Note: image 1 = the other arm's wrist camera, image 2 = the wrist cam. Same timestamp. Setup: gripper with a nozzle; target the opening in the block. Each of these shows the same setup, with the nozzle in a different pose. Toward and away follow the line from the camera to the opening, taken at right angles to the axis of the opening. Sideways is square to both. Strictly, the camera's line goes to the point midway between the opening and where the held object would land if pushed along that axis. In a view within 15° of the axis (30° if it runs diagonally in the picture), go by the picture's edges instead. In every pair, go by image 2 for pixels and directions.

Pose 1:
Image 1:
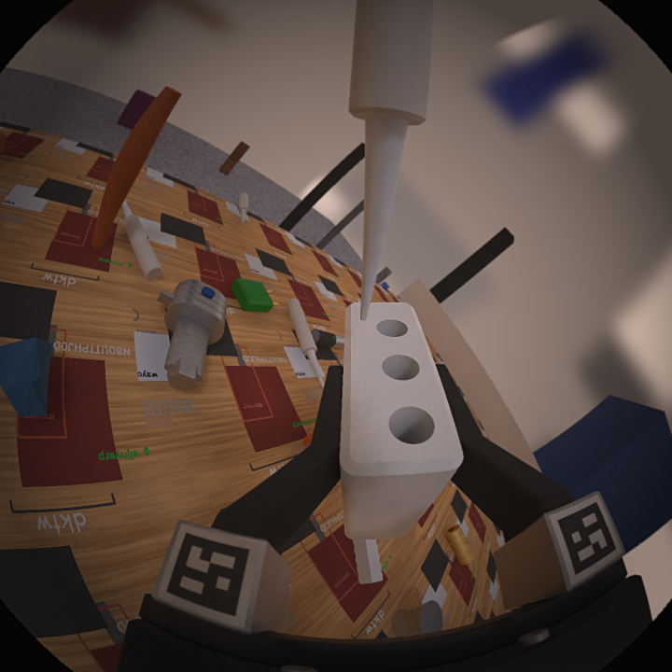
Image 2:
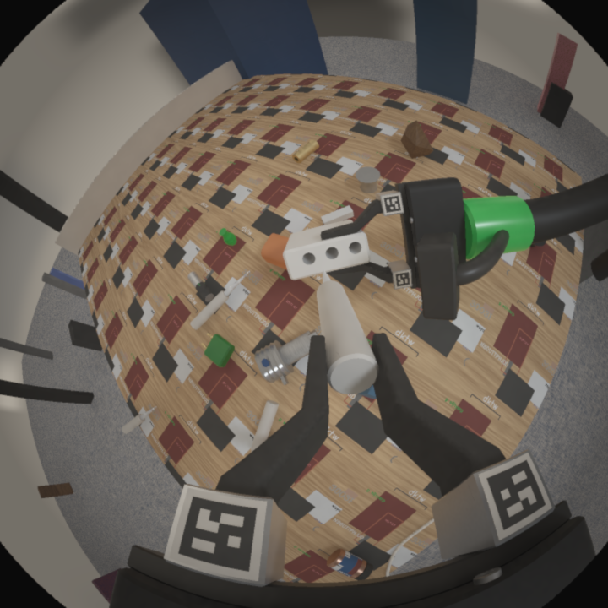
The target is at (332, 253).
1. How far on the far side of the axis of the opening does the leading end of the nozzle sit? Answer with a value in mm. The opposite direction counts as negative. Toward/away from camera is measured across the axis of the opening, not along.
11
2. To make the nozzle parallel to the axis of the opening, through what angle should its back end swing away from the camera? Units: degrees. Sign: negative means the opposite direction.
6.0
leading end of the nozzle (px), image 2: (323, 271)
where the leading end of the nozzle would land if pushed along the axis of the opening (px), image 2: (323, 267)
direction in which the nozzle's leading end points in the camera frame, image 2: [0.00, -0.37, 0.93]

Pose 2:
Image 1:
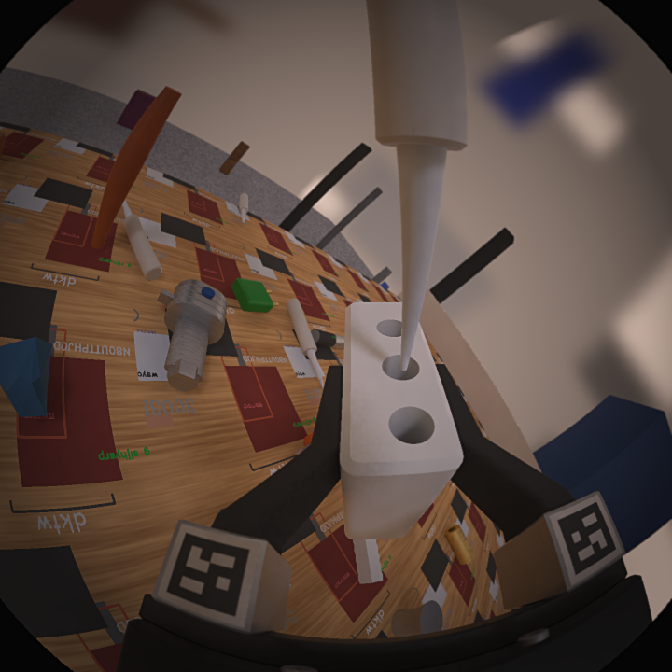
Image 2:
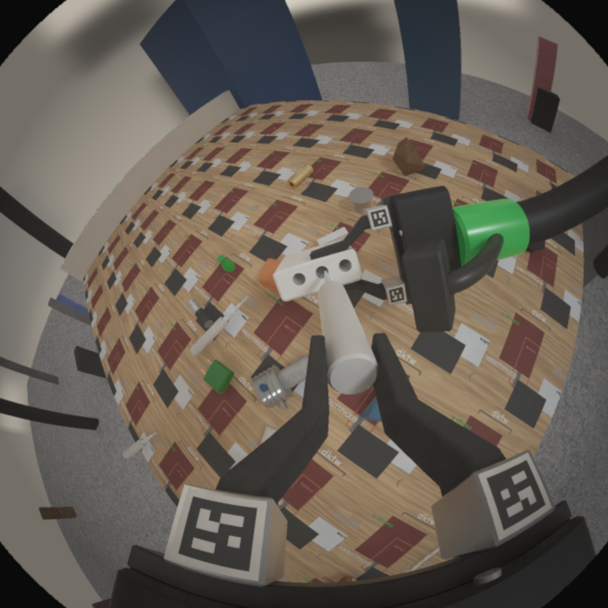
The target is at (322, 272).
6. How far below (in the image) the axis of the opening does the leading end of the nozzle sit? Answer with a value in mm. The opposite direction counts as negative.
-1
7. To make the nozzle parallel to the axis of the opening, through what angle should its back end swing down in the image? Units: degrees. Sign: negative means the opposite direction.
0.0
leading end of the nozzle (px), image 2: (325, 271)
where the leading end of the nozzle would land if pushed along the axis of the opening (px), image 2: (325, 271)
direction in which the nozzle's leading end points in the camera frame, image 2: [0.01, -0.37, 0.93]

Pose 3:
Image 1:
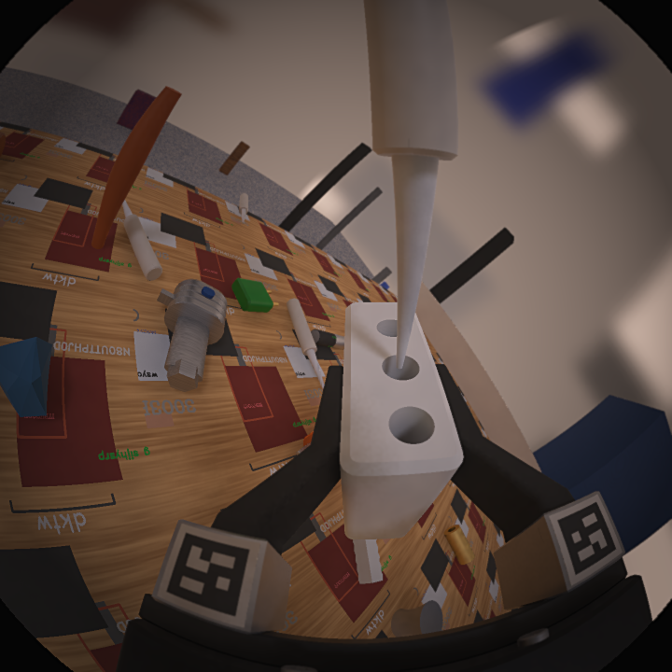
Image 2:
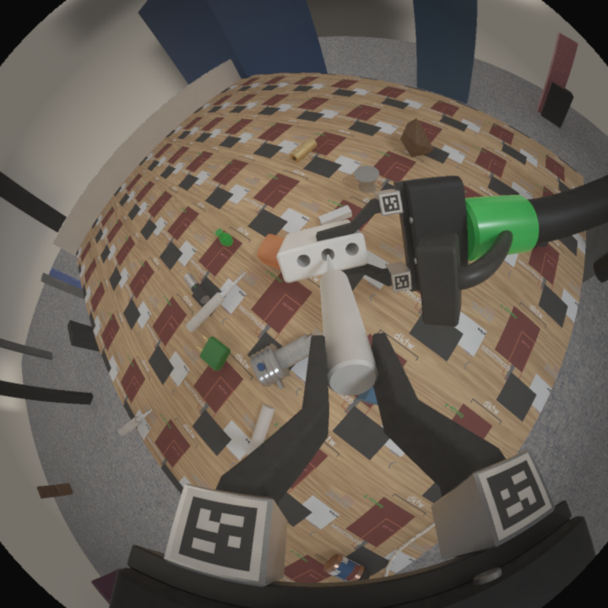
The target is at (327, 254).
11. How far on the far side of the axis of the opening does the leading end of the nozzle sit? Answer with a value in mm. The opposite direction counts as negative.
0
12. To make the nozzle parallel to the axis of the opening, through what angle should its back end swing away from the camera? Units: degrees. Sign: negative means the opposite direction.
-0.1
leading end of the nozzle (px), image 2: (328, 255)
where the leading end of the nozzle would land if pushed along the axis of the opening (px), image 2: (328, 255)
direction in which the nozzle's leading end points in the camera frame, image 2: [0.03, -0.48, 0.88]

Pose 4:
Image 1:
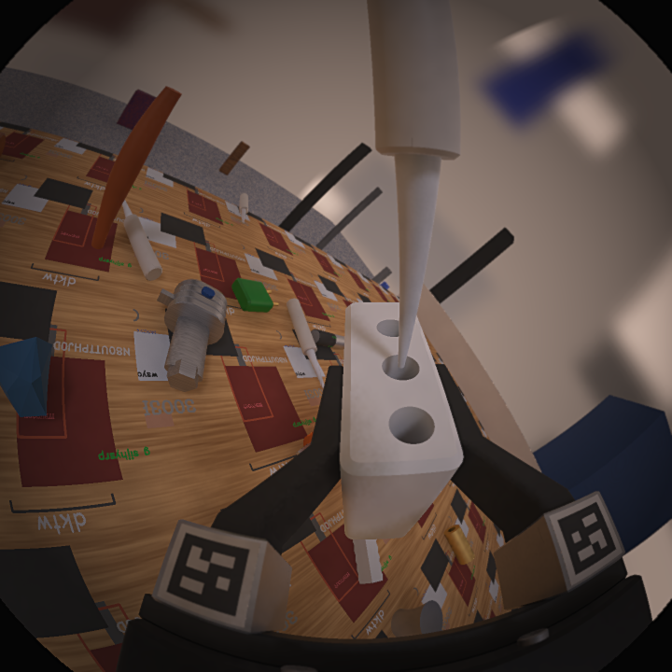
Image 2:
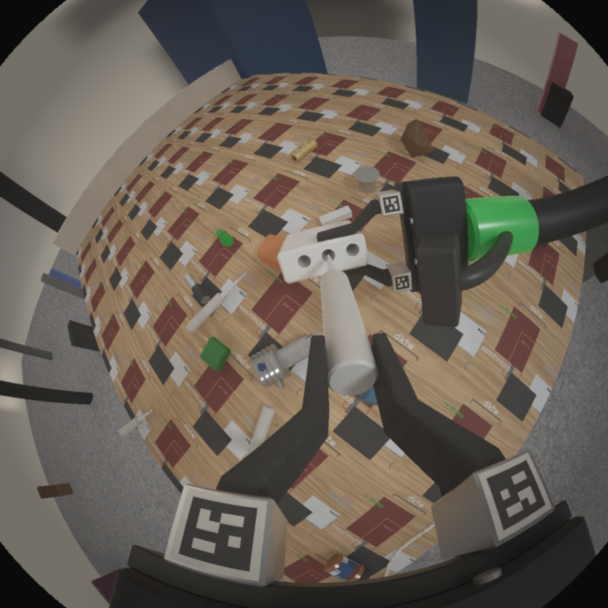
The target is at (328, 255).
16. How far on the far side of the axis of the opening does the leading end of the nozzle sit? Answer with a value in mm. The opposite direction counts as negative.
0
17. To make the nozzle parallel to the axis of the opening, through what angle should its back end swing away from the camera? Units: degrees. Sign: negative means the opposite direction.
0.0
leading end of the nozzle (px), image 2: (328, 255)
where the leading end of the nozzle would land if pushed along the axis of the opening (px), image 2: (328, 255)
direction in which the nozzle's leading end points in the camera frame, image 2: [0.03, -0.48, 0.88]

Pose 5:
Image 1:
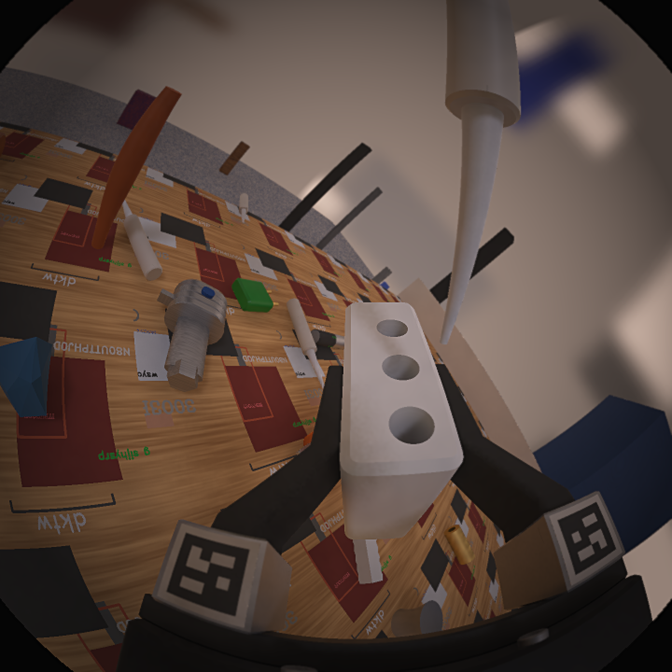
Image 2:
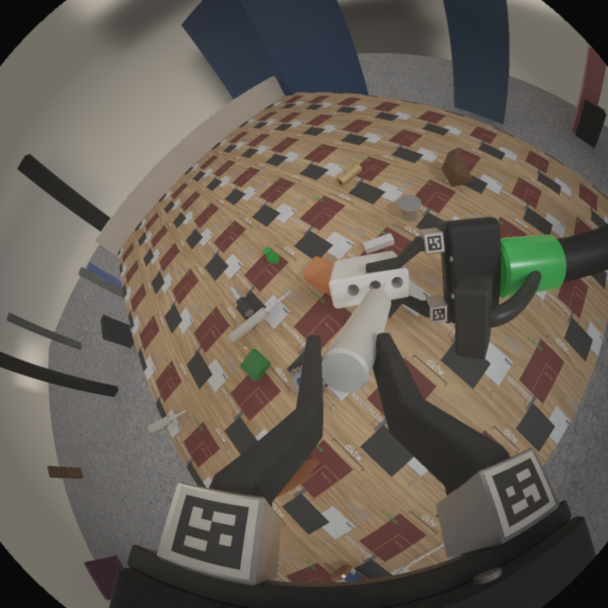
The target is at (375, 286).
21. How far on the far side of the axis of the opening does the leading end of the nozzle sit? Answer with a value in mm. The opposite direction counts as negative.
-6
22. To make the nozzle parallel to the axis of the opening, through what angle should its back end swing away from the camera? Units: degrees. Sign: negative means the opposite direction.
10.7
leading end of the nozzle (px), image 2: (385, 282)
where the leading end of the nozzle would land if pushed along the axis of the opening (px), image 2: (383, 277)
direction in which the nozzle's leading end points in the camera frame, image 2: [0.41, -0.30, 0.86]
